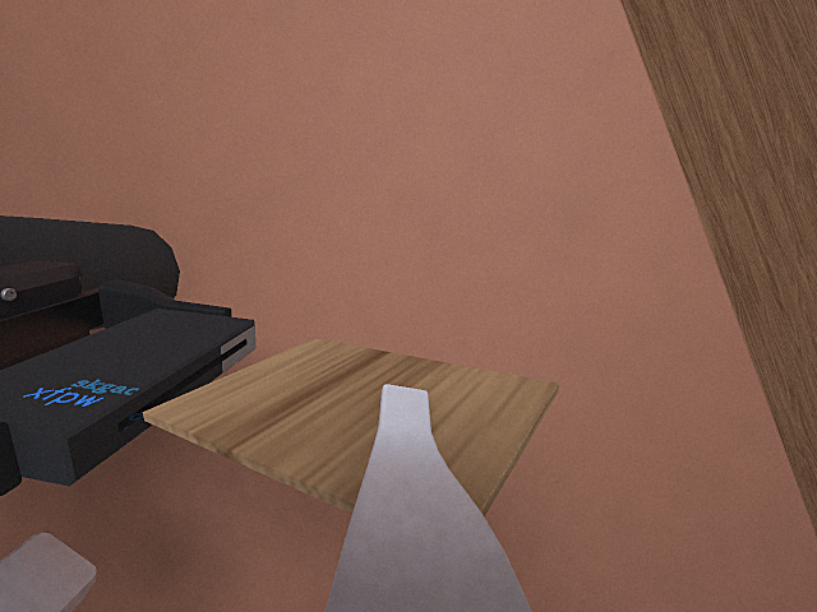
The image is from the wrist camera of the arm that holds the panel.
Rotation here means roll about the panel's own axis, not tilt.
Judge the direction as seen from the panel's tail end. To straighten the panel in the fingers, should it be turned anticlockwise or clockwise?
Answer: Clockwise
